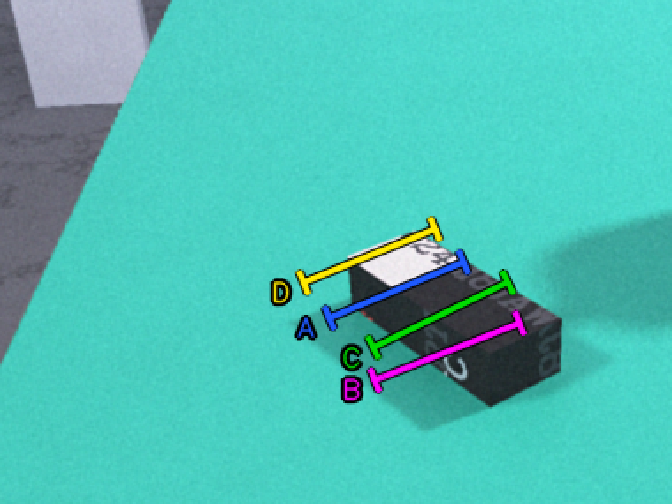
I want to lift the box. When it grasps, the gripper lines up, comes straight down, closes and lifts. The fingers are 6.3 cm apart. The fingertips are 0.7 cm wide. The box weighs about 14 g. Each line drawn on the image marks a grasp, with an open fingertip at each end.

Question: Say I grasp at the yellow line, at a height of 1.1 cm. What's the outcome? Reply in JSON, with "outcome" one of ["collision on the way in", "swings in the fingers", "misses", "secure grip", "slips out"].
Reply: {"outcome": "misses"}
